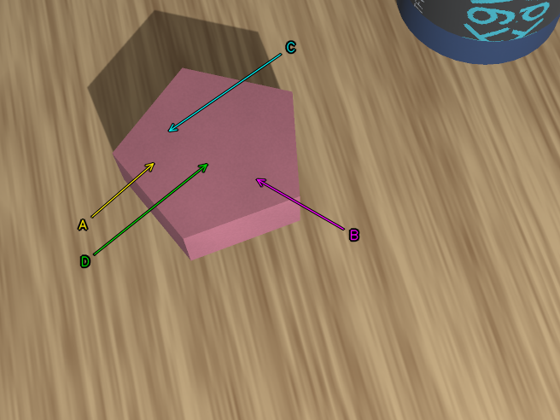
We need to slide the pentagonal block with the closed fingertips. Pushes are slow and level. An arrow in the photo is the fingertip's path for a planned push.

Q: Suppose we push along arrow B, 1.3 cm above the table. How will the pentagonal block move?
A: It slides along with almost no turn.
